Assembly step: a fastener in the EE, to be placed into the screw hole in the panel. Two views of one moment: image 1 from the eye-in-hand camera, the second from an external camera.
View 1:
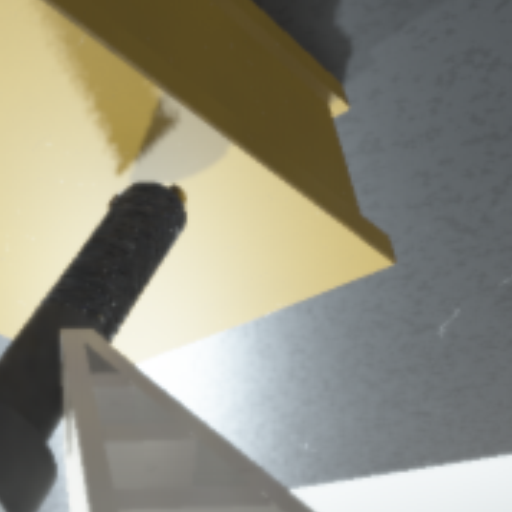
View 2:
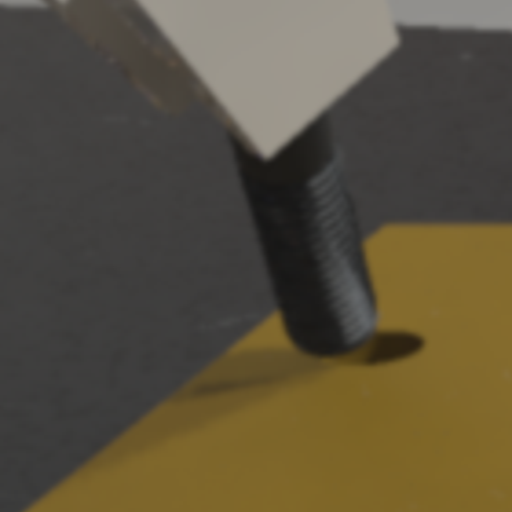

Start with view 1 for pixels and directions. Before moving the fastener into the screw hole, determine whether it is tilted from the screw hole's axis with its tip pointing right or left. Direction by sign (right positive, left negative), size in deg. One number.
26
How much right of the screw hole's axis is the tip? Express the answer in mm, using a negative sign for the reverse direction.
1
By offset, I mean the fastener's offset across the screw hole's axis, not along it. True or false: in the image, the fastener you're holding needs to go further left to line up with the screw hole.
True
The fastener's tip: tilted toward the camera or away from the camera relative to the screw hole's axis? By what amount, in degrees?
Away, 24°
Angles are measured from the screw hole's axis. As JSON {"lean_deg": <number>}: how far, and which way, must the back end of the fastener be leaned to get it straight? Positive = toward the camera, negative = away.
{"lean_deg": -24}
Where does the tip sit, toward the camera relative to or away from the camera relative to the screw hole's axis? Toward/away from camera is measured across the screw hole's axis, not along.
Toward
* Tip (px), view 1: (153, 209)
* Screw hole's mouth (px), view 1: (146, 204)
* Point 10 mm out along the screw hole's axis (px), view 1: (155, 262)
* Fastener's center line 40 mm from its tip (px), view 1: (19, 403)
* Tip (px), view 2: (332, 321)
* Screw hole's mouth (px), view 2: (372, 348)
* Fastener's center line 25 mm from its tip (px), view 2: (289, 161)
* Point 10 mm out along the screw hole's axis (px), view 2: (360, 255)
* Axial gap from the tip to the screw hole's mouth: 4 mm
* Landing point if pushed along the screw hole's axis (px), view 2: (336, 357)
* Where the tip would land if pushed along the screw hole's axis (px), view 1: (149, 187)
